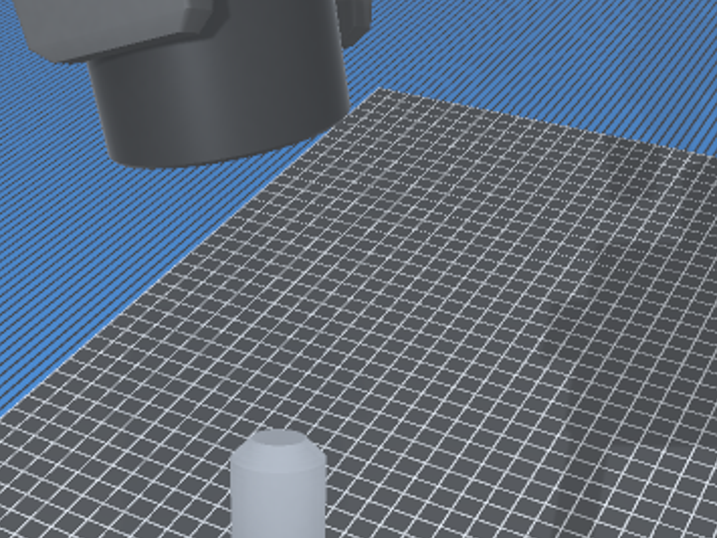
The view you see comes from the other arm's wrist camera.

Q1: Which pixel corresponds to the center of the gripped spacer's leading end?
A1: [229, 132]

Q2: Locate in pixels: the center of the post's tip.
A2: [278, 437]

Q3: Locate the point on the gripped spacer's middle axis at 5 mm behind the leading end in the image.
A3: [215, 61]

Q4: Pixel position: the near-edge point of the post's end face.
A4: [279, 445]

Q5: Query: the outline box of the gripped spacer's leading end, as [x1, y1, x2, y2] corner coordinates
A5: [109, 99, 351, 170]

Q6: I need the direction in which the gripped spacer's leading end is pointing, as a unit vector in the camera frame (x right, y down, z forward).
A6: [0.18, 0.87, 0.45]

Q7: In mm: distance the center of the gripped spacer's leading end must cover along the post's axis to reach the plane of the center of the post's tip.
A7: 25.1 mm

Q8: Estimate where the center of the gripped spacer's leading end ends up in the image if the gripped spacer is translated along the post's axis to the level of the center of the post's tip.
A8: [231, 466]

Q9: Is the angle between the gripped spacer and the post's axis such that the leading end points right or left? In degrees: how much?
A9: 11 degrees right

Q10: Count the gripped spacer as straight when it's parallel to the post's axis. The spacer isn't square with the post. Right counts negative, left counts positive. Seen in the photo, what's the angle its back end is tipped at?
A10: 11°

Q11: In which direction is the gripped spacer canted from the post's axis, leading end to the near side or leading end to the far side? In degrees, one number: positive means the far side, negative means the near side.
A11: 9

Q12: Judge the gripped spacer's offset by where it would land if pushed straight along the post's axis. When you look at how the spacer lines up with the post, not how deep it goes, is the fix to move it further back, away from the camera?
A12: Yes

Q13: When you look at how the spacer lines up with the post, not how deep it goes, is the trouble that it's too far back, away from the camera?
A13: No

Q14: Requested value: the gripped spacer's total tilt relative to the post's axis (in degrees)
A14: 14
